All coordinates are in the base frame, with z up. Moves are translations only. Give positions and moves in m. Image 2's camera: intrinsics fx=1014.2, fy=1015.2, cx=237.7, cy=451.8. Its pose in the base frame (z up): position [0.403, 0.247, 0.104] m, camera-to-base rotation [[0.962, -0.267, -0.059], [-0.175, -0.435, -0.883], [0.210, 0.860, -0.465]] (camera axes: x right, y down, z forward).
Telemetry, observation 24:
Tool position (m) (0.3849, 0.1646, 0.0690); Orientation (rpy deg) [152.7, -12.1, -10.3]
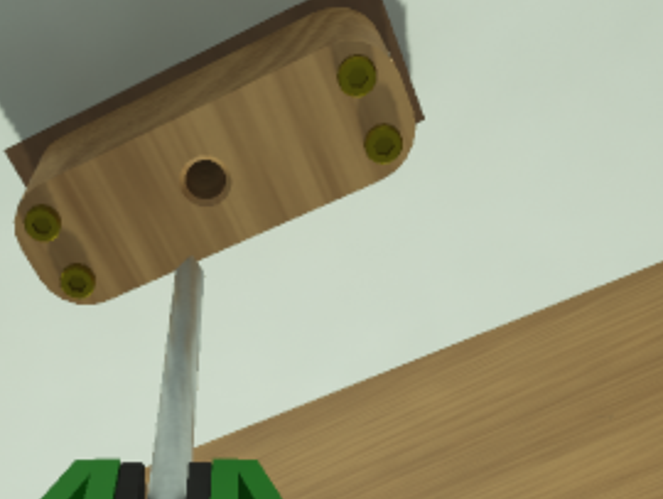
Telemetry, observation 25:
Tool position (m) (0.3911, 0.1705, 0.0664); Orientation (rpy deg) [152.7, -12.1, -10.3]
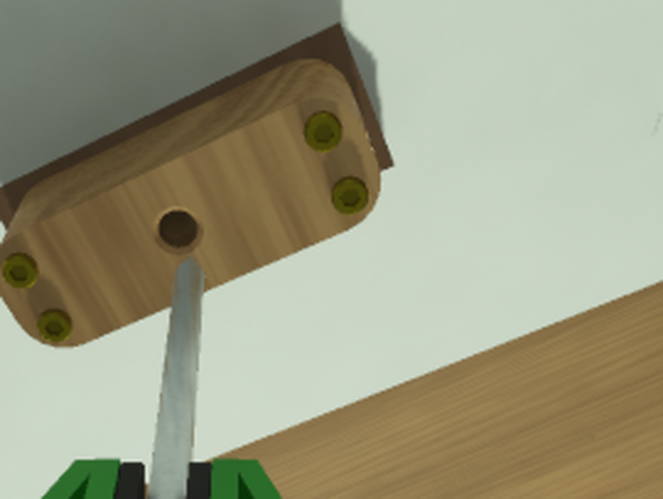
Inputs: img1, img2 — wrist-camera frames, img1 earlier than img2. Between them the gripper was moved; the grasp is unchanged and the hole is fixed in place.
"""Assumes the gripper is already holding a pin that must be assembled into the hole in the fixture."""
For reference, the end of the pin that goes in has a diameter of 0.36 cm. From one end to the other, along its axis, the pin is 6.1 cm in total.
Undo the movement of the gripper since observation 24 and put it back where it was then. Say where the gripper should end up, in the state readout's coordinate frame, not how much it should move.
(0.3849, 0.1646, 0.0690)
